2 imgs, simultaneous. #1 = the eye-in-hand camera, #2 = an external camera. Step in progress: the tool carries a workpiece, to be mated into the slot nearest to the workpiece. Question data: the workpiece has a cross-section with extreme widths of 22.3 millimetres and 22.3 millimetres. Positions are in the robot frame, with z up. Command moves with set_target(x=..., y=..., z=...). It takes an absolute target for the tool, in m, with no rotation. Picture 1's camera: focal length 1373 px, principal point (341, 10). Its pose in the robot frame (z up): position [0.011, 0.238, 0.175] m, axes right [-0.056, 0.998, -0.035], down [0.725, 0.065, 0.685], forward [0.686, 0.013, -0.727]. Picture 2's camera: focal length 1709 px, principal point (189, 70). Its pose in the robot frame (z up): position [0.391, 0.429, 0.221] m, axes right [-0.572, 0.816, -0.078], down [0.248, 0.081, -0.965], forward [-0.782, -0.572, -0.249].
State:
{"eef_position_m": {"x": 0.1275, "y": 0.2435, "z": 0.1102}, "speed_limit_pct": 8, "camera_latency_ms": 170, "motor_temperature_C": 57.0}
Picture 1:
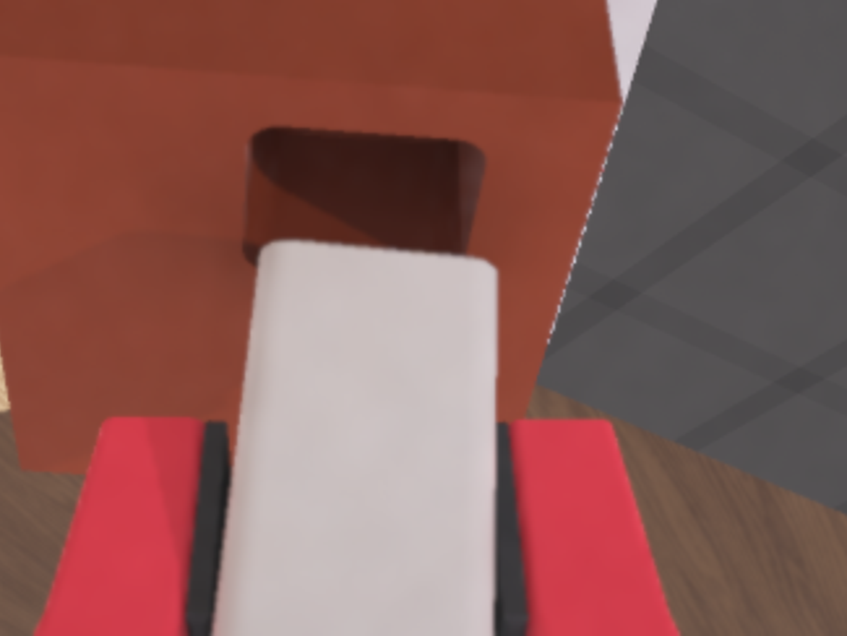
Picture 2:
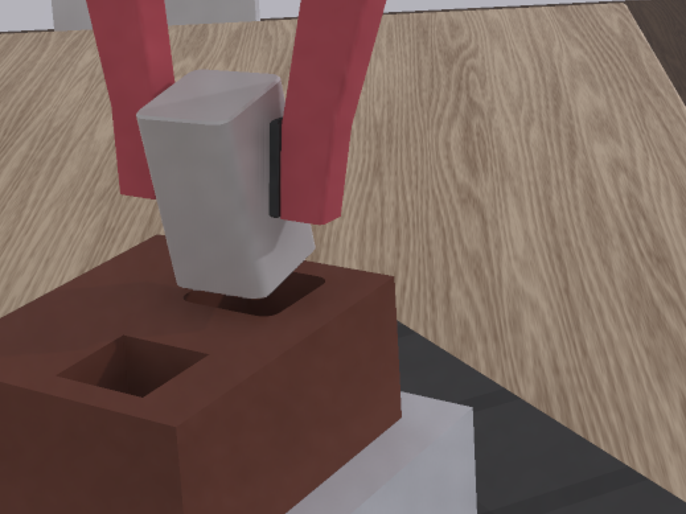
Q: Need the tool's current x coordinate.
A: 0.1275 m

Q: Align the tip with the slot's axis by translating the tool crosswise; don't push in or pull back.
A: set_target(x=0.1227, y=0.2417, z=0.1102)
